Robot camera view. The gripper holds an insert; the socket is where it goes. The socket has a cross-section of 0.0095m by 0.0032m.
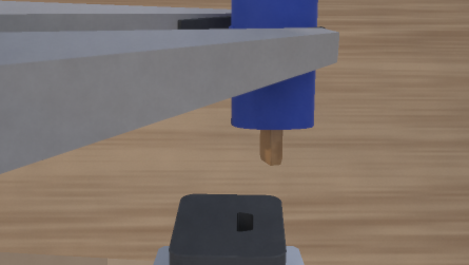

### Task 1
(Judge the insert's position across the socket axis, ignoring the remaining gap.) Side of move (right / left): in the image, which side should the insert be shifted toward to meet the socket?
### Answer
Left
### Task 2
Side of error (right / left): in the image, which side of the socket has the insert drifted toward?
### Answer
Right
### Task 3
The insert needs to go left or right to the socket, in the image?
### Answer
Left
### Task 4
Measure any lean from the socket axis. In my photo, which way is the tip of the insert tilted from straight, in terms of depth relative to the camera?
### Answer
Toward the camera
